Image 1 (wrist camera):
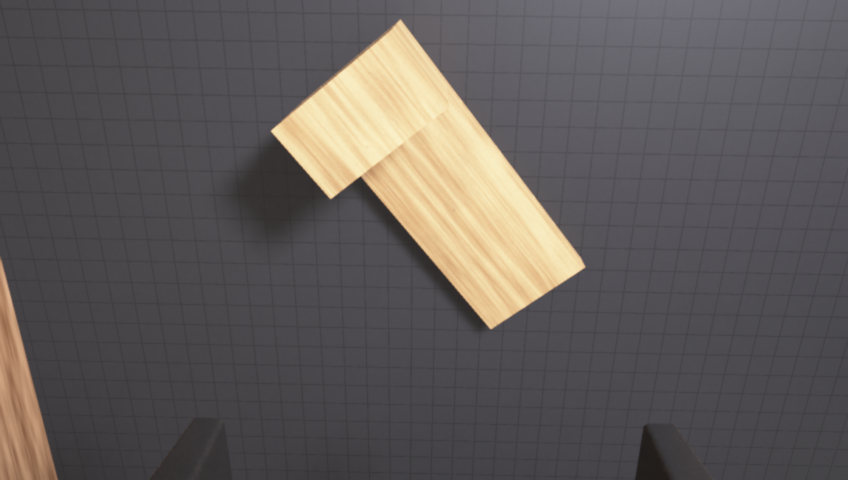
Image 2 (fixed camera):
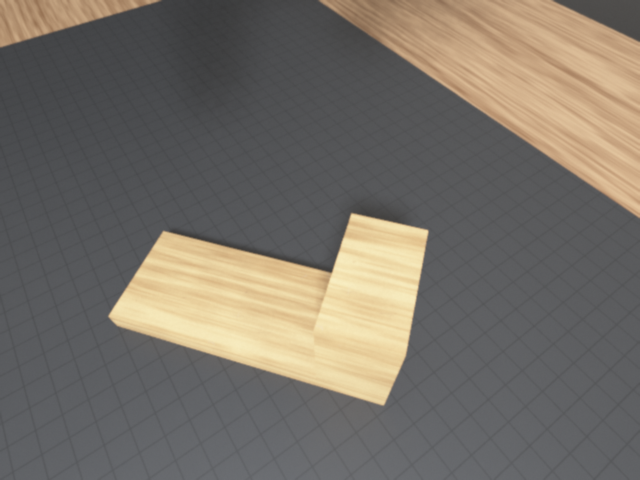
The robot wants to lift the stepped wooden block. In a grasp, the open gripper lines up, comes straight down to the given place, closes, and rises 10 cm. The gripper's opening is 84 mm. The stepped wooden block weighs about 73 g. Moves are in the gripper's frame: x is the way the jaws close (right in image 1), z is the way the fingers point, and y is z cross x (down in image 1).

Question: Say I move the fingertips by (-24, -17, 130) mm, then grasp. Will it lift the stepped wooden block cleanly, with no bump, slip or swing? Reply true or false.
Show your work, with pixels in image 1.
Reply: Open fingertips: (264, 191) and (482, 192)
Their height above the table: 19 mm
Way in: clear.
The fingers overlap it by 37 mm from their tips.
They only catch its edge, so the first finger pushes it aside.
Answer: false

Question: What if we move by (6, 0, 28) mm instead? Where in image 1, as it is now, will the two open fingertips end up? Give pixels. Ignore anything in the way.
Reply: (286, 384) and (626, 388)

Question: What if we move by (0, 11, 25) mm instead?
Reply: (264, 429) and (601, 434)
